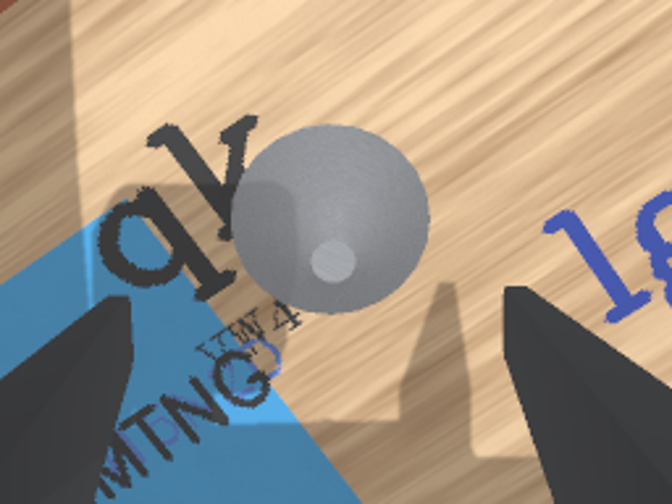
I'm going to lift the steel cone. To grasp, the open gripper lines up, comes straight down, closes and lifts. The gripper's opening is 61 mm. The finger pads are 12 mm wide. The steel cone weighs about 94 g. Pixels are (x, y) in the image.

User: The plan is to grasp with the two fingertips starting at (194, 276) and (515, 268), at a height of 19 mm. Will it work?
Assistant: No.
